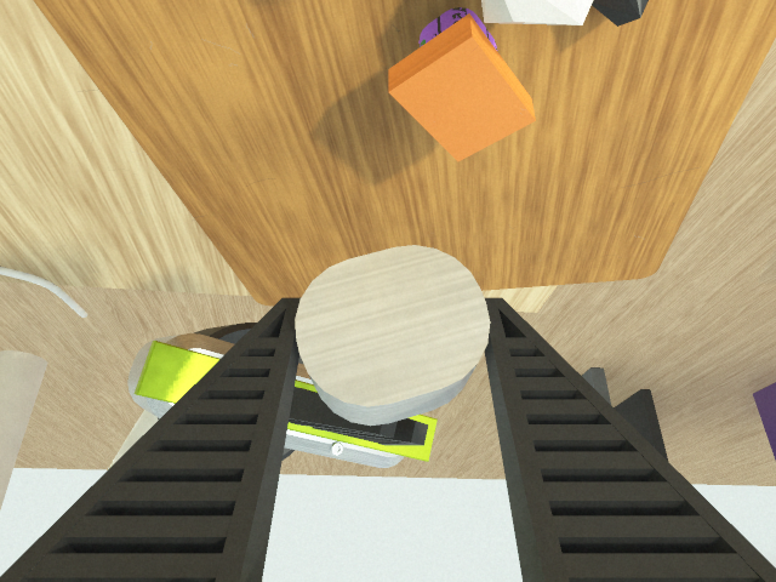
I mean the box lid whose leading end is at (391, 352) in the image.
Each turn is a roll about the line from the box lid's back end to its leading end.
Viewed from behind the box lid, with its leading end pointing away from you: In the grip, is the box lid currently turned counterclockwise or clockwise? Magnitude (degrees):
16.6 deg counterclockwise

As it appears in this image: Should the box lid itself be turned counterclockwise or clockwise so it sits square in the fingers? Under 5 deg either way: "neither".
clockwise

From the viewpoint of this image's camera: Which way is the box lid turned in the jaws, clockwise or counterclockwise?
counterclockwise

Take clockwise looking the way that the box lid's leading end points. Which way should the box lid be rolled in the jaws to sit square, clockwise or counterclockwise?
clockwise
